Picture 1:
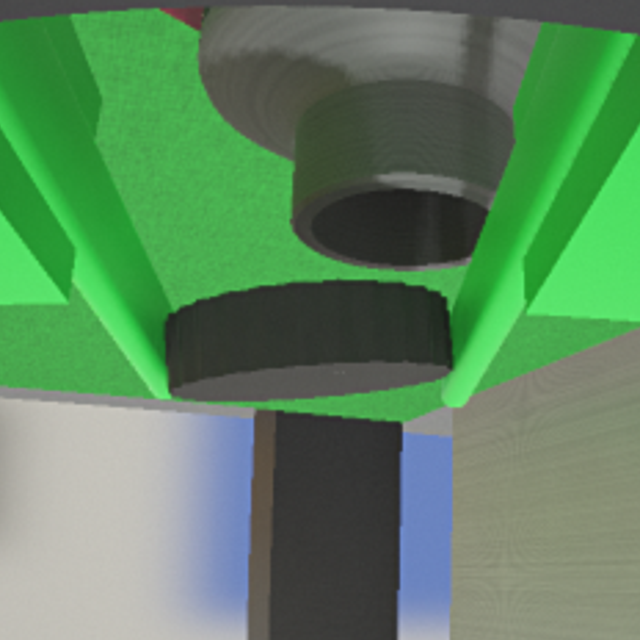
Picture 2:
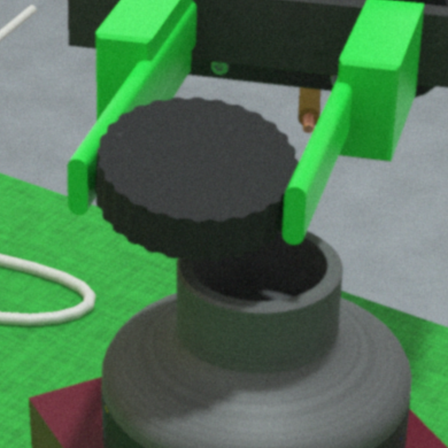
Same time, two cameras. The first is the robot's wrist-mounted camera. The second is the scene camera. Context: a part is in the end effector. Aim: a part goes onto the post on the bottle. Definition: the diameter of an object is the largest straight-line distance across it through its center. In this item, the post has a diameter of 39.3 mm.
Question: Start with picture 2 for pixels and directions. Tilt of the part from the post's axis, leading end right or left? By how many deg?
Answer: 5° left
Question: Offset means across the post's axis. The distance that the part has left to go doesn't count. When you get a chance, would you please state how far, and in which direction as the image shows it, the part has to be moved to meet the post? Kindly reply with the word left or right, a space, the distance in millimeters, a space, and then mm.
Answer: right 15.7 mm
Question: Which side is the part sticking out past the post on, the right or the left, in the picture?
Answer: left
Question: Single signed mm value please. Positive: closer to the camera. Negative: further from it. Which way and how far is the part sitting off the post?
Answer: -4.1
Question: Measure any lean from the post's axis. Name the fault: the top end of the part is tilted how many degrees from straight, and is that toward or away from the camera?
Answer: 8 degrees toward the camera
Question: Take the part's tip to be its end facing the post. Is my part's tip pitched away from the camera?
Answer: Yes.
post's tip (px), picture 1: (405, 231)
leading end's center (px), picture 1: (306, 314)
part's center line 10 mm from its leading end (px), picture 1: (310, 374)
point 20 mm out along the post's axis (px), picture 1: (404, 344)
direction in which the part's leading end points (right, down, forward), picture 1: [-0.08, -1.00, 0.01]
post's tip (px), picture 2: (259, 263)
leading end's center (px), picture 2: (193, 196)
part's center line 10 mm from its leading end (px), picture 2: (197, 162)
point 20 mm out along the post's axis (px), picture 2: (261, 189)
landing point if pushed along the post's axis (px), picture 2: (193, 252)
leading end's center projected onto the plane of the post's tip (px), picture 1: (310, 226)
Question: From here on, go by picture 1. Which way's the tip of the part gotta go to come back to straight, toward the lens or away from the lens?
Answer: Away
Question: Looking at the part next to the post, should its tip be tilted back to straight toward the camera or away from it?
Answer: Its tip should be tilted back away from the camera.
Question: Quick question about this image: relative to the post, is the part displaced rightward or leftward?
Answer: It's displaced leftward.
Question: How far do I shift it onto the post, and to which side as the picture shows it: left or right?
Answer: 16.2 mm to the right
